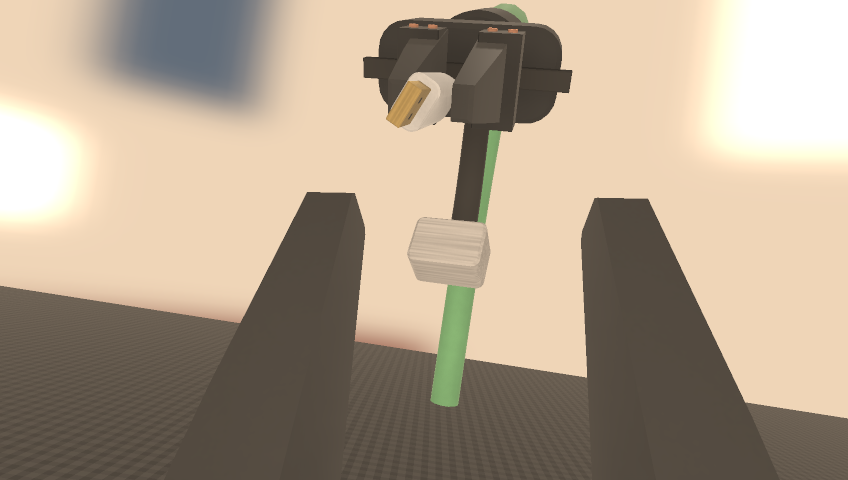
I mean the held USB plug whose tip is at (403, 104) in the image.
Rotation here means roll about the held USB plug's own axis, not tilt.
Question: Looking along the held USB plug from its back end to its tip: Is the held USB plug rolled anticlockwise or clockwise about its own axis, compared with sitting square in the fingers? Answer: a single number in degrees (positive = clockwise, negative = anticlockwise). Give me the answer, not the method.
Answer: -29
